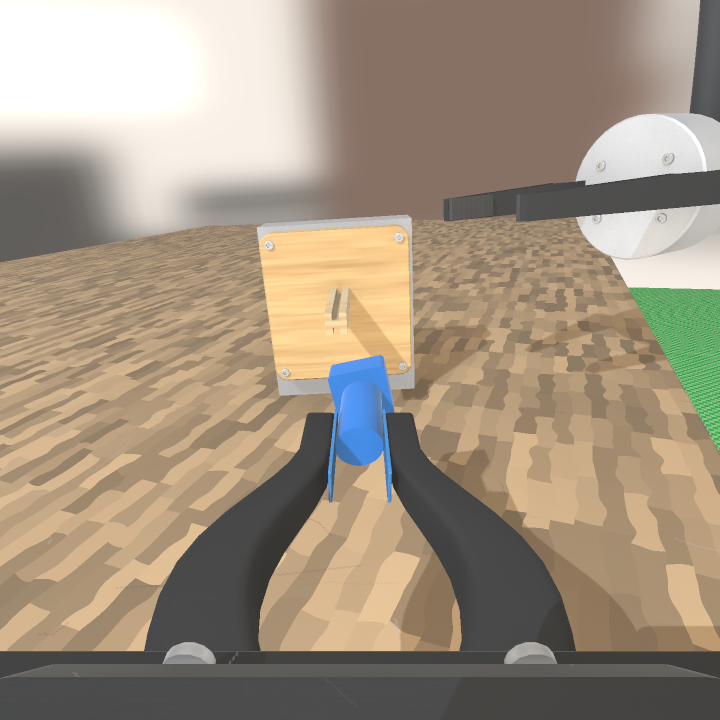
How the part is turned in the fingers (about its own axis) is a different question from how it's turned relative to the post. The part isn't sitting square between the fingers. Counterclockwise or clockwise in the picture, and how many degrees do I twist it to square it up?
Clockwise, 13°

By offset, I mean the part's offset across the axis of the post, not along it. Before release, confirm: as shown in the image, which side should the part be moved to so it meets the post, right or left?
Left

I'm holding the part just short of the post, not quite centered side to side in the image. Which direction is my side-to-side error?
Rightward.

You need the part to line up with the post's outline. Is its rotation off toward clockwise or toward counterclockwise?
It's off toward counterclockwise.
